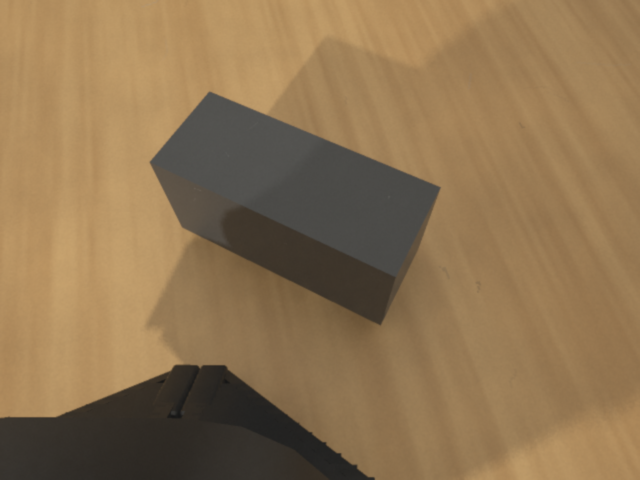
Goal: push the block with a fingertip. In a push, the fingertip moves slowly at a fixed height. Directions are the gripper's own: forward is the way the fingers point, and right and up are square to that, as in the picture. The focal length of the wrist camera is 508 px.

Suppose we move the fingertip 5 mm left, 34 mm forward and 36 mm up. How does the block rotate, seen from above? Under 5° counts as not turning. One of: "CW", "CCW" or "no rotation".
CW
